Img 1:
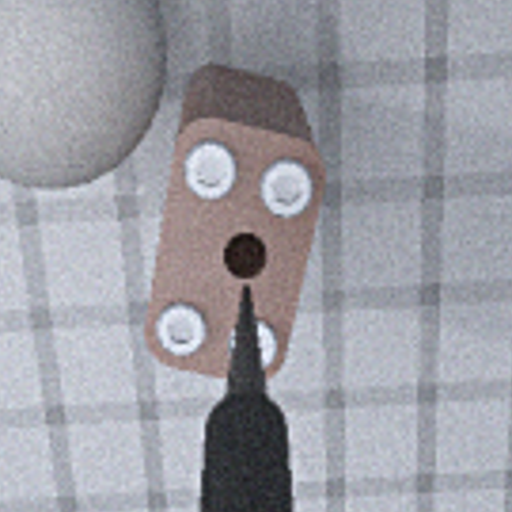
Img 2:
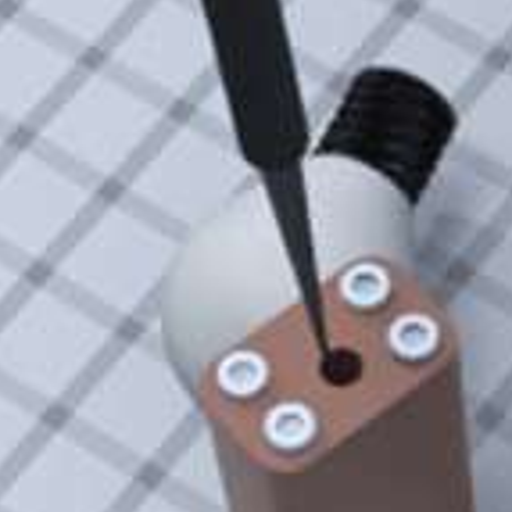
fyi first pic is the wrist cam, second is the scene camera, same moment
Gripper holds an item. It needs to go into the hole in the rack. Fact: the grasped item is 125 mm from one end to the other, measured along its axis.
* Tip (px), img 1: (246, 288)
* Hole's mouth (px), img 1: (245, 256)
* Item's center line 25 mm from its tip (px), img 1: (246, 353)
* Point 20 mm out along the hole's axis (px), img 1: (248, 296)
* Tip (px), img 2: (325, 353)
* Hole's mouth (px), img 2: (341, 367)
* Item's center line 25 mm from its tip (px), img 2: (300, 248)
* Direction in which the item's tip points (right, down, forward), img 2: [0.07, 0.51, 0.86]
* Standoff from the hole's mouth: 6.7 mm
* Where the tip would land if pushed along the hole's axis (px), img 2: (329, 380)
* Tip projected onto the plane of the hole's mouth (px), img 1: (245, 275)
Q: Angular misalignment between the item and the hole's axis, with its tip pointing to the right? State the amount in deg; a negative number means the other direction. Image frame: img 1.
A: 1
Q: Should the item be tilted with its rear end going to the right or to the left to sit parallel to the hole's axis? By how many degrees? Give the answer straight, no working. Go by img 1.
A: 1° right
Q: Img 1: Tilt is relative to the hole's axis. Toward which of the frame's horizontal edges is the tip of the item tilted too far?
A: Toward the top edge
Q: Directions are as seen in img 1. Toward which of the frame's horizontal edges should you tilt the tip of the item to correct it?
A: Toward the bottom edge
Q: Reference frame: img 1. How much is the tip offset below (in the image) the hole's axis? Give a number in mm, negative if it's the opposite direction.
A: 2.3
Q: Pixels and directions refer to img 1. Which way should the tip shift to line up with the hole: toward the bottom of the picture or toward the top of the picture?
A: Up
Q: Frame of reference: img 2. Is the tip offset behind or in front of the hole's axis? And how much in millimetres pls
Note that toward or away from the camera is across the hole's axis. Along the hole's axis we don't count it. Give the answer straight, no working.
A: 1.6 mm in front
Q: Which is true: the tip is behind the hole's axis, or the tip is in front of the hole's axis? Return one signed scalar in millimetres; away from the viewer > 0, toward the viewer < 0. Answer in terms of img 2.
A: -1.6
